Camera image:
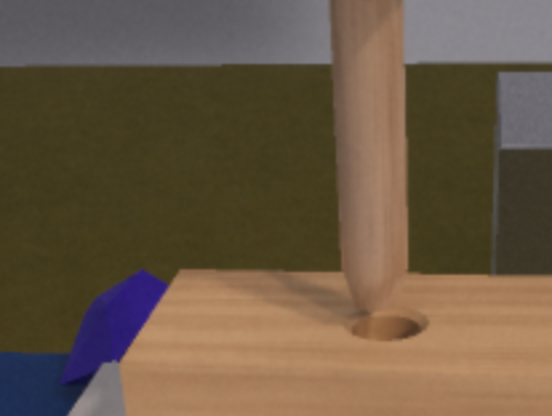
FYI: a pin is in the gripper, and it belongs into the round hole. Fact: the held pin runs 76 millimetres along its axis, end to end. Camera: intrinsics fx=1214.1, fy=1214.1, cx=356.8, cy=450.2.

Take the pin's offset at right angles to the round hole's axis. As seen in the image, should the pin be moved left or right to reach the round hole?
Right
